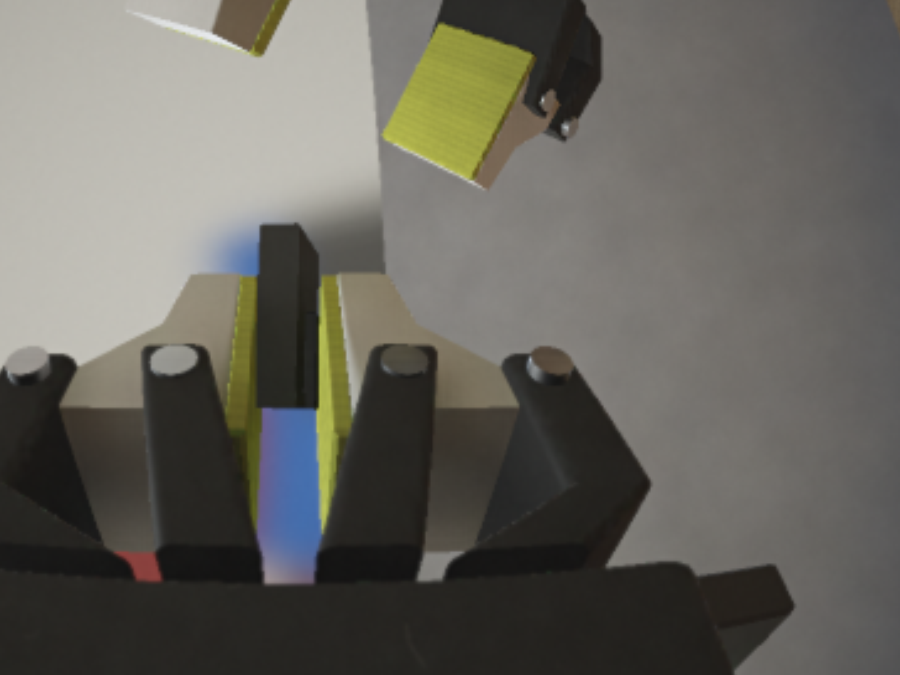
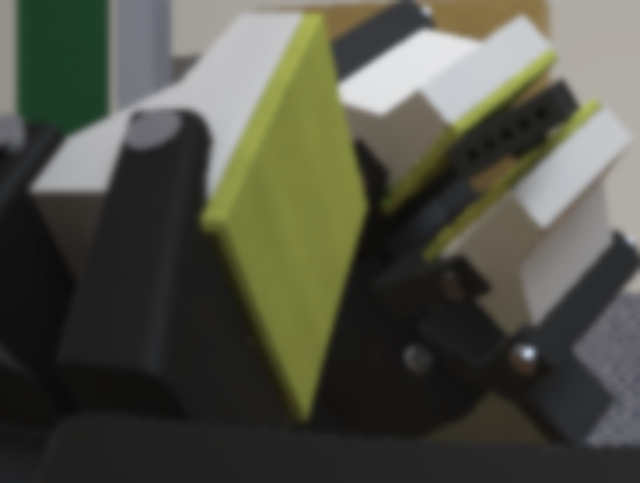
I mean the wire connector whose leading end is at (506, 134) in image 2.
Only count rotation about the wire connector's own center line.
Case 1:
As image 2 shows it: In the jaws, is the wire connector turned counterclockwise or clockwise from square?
clockwise
